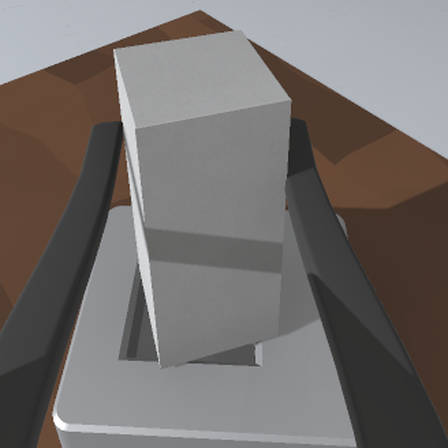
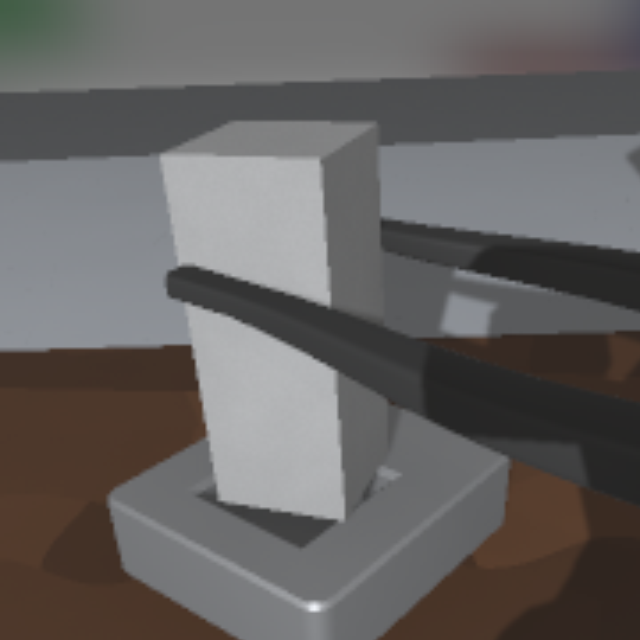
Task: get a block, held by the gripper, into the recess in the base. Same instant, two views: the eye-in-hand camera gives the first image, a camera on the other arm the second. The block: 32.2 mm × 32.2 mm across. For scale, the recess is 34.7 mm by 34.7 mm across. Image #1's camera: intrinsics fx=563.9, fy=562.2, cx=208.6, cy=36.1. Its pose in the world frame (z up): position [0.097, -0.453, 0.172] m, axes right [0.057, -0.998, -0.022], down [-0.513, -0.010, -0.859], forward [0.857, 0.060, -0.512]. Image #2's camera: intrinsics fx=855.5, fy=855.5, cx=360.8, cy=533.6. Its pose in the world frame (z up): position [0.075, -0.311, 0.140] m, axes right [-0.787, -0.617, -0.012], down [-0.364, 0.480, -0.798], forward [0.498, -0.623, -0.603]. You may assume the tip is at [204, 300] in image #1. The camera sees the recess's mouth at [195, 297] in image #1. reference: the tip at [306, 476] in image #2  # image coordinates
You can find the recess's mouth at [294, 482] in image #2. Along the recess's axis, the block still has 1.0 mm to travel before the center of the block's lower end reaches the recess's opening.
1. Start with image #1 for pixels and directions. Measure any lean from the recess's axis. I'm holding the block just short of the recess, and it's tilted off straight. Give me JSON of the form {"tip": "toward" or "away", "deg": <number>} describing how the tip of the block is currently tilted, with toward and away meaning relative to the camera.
{"tip": "toward", "deg": 2}
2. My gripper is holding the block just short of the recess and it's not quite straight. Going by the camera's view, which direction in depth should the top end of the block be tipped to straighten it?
Toward the camera
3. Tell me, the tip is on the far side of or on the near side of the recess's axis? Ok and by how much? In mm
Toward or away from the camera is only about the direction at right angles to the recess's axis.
1.9 mm to the near side
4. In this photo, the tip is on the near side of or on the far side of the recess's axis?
near side
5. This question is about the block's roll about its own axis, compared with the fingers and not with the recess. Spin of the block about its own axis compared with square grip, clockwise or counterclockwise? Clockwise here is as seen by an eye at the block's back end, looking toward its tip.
counterclockwise
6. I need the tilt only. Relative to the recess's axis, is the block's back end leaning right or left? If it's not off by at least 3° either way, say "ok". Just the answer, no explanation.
ok
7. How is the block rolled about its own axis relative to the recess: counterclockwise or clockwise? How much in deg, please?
19° counterclockwise
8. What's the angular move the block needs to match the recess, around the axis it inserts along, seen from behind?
19 degrees clockwise
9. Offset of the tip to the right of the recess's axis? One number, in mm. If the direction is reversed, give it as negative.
+2.6
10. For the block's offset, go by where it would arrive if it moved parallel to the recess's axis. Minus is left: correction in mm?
-2.6 mm
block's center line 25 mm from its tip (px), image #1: [202, 239]
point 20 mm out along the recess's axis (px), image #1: [192, 252]
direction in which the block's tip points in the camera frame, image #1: [0.02, 0.88, 0.48]
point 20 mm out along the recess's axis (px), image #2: [289, 411]
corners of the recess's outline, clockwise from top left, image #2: [194, 490], [289, 432], [392, 474], [301, 542]
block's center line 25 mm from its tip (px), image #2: [297, 384]
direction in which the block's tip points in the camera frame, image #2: [0.05, 0.81, 0.58]
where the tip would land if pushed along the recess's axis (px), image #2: [307, 479]
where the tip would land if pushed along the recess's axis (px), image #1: [204, 302]
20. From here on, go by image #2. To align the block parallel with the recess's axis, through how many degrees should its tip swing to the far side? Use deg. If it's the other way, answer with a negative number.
+2
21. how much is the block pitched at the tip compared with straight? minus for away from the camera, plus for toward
+2°
